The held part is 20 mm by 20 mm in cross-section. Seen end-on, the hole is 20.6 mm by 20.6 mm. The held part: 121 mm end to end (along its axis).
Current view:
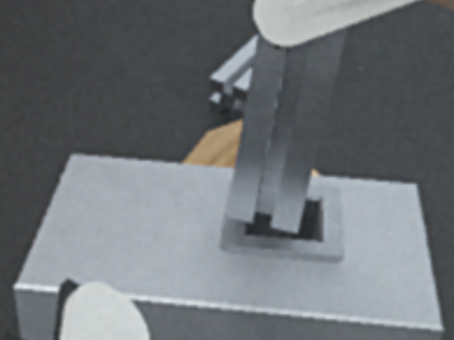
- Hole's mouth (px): [283, 214]
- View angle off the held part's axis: 56°

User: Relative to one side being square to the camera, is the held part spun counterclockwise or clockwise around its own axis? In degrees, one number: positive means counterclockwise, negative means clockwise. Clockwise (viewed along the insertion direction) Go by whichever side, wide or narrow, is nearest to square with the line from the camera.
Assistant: -3
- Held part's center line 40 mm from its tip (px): [294, 76]
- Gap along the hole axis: 3.0 mm
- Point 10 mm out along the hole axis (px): [286, 185]
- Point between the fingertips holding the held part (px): [283, 1]
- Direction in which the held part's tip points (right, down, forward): [-0.11, 0.77, 0.63]
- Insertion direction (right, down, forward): [-0.03, 0.78, 0.63]
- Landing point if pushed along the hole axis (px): [266, 213]

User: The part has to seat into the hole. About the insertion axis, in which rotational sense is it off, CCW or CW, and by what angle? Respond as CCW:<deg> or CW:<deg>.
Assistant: CW:7

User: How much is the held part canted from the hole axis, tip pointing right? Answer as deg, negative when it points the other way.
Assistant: -5

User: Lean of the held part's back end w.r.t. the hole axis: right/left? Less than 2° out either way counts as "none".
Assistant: Right

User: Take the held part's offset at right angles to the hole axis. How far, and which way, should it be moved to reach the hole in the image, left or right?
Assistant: 4.8 mm right
